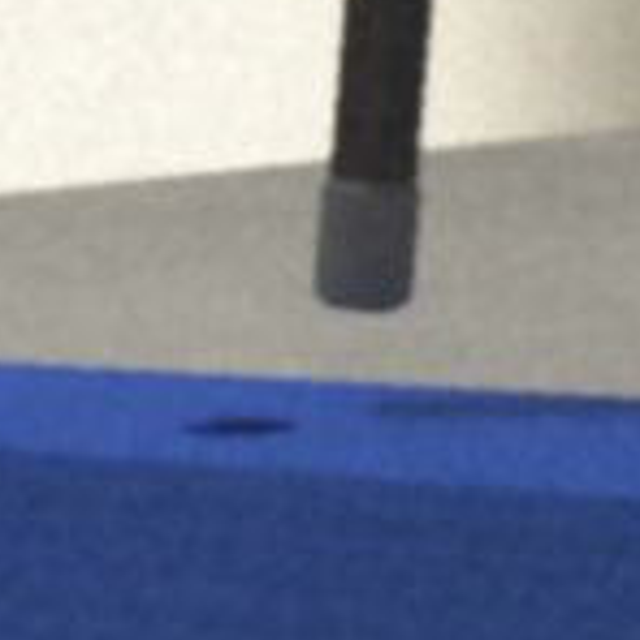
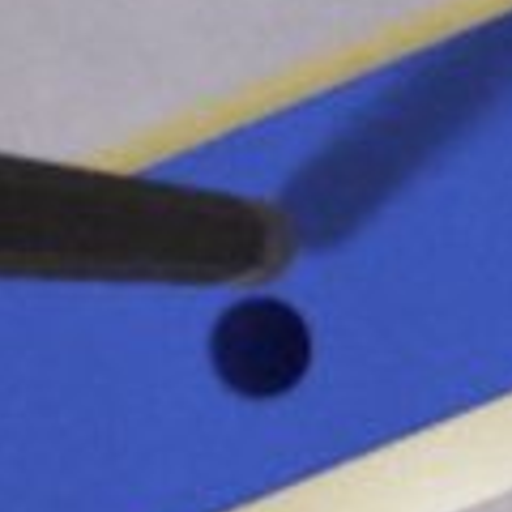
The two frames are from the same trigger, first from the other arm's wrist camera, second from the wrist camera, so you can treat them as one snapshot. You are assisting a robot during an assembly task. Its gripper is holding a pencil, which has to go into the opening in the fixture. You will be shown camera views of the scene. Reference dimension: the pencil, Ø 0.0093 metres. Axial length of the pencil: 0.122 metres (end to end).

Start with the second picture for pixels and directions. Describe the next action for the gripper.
Swing the pencil's rear end 2° down in the image and 7° away from the camera, pivoting on its leading end. Move the pencil 11 mm down in the image and 5 mm away from the camera. Then push it straight in.
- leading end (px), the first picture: (361, 304)
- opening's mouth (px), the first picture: (245, 423)
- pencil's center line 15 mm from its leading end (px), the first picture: (375, 146)
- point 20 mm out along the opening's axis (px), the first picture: (236, 210)
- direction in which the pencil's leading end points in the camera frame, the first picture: [-0.05, 0.96, 0.28]
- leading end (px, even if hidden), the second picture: (254, 242)
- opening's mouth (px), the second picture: (259, 347)
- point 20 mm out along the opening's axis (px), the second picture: (186, 362)
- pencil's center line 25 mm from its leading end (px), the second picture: (186, 235)
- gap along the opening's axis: 10 mm
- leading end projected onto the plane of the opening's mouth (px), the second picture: (288, 239)
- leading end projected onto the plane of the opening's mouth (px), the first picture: (364, 409)
